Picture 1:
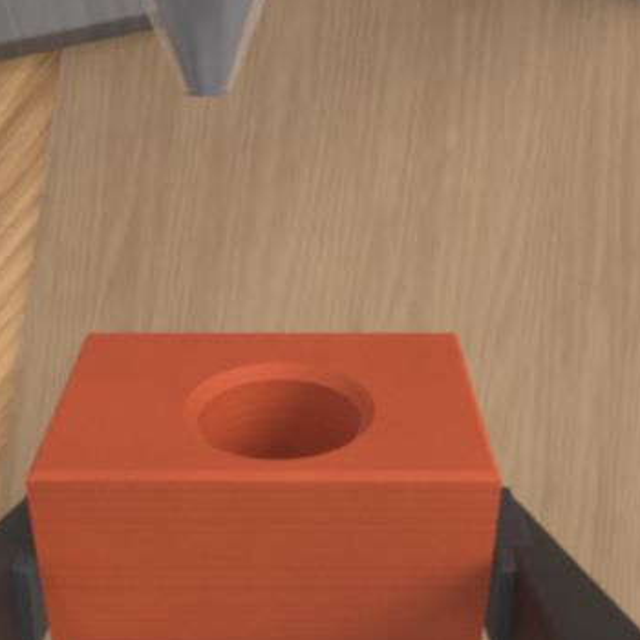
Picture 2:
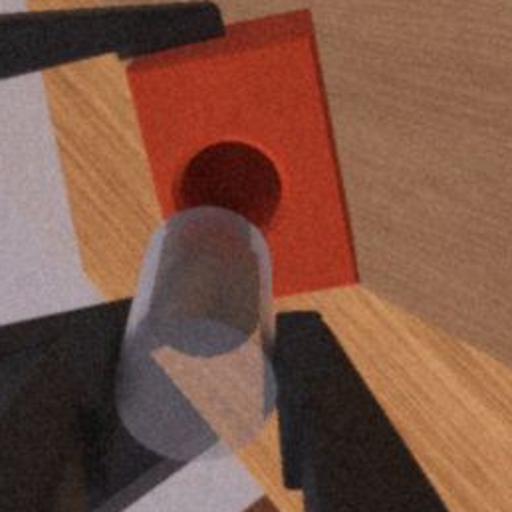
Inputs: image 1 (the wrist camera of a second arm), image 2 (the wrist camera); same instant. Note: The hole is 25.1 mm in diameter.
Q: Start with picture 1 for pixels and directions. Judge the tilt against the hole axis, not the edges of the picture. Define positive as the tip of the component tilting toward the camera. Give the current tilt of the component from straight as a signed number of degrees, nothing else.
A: 2
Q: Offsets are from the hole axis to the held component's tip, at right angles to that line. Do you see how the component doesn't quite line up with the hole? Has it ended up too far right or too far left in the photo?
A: It's ended up too far left.
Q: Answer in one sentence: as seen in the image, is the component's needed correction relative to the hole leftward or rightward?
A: Its needed correction is rightward.
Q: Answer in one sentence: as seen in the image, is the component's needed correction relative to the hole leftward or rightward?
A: Its needed correction is rightward.
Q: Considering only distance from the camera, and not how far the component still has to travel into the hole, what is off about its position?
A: It is too far from the camera
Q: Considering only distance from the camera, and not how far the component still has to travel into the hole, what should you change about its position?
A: Move it closer to the camera
